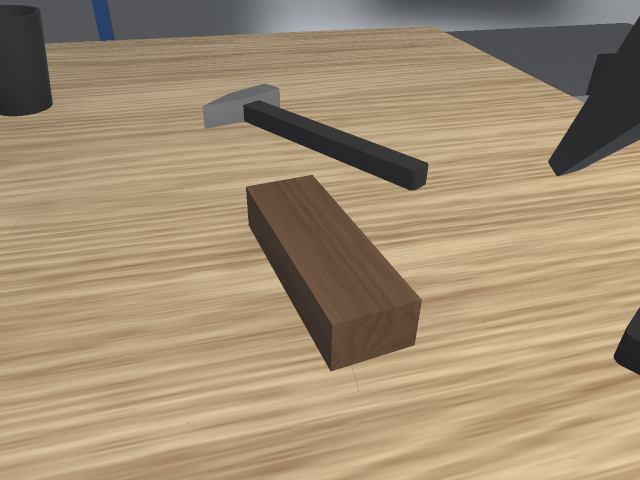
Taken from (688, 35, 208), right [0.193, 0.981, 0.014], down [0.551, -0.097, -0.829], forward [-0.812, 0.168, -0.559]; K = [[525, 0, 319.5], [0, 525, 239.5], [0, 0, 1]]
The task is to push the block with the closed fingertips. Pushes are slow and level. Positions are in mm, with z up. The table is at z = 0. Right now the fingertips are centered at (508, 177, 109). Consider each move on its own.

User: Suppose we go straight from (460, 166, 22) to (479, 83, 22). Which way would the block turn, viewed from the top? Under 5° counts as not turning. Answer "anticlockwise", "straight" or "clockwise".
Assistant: clockwise

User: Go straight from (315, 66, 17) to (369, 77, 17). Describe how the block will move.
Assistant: It slides along with almost no turn.

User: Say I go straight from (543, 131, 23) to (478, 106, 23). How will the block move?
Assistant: It slides along with almost no turn.

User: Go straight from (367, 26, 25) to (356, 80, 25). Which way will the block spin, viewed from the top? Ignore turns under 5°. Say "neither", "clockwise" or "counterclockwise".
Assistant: clockwise

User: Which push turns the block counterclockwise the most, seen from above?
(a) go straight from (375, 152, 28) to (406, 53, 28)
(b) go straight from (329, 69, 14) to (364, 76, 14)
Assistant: (a)
